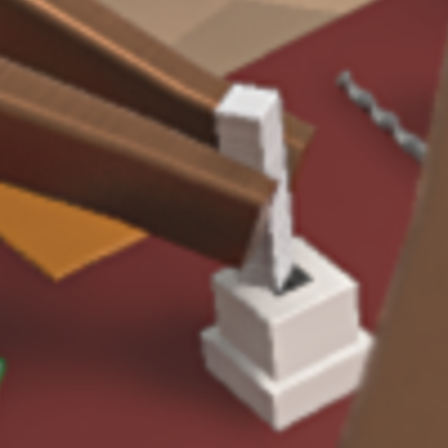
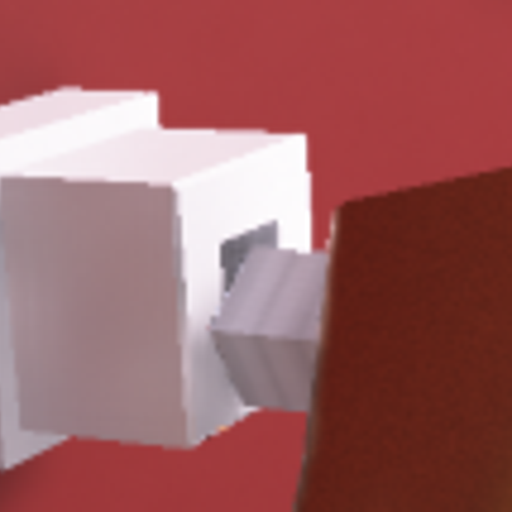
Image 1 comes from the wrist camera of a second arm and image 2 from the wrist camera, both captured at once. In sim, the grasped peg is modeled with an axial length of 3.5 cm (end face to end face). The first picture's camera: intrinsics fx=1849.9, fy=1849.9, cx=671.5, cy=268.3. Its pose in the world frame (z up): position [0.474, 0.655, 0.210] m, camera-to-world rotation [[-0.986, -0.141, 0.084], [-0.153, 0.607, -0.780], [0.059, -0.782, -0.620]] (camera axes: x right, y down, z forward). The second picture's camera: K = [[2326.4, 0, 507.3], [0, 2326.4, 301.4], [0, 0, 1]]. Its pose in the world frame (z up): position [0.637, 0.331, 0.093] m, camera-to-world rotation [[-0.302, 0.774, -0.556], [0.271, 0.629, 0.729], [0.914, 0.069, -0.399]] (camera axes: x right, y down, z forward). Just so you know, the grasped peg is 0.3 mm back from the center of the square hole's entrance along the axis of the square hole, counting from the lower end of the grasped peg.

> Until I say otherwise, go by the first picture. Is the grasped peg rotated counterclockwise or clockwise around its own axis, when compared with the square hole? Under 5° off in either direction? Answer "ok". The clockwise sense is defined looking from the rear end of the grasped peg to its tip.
Counterclockwise

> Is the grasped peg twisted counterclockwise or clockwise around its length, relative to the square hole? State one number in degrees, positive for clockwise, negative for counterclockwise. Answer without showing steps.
-33

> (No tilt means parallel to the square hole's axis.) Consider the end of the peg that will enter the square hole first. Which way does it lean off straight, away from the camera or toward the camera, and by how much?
Away from the camera, 2°
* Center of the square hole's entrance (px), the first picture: [283, 278]
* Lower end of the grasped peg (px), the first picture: [265, 275]
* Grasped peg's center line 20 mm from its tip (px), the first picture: [255, 177]
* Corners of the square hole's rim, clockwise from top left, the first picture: [251, 276], [289, 258], [315, 279], [278, 298]
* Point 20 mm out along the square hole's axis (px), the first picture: [274, 177]
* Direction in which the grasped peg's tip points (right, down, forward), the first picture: [-0.06, 0.76, 0.65]
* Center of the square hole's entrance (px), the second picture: [253, 286]
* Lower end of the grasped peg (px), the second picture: [242, 325]
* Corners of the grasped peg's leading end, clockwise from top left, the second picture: [247, 245], [279, 321], [237, 404], [203, 329]
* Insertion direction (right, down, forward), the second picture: [-0.91, -0.07, 0.40]
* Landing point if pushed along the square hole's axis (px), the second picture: [238, 324]
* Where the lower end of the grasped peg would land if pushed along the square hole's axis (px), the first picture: [266, 276]
